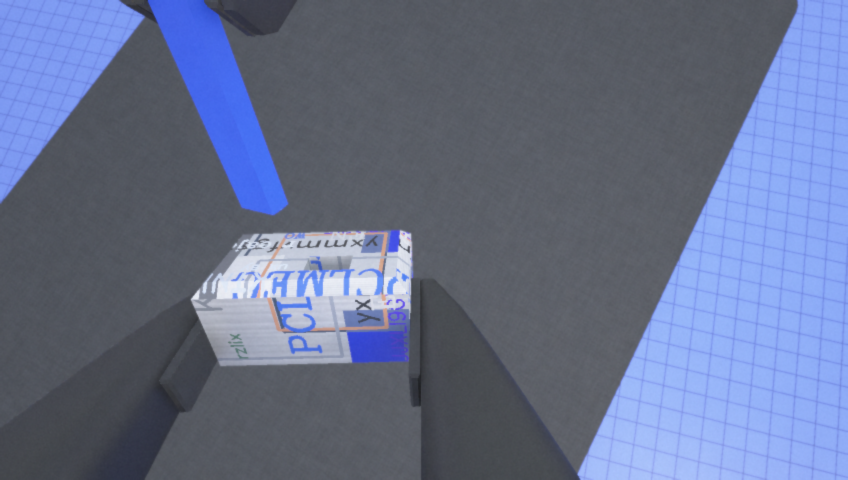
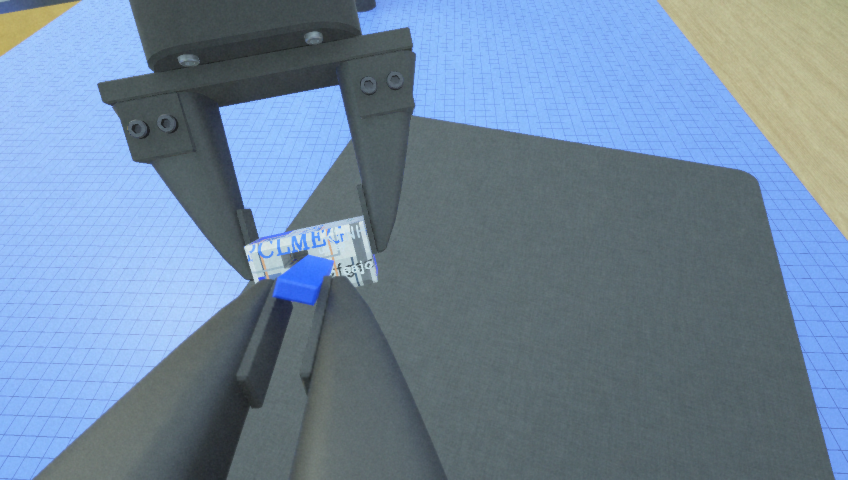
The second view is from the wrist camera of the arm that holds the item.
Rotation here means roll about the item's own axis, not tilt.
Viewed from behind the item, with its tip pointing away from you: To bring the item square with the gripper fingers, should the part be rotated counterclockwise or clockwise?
counterclockwise
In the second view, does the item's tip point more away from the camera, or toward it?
away
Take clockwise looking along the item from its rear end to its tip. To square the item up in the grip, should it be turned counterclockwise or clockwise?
counterclockwise
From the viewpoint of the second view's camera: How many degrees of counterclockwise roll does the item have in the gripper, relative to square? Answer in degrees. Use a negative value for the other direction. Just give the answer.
-17.3
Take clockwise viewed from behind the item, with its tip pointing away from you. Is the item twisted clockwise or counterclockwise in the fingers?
clockwise
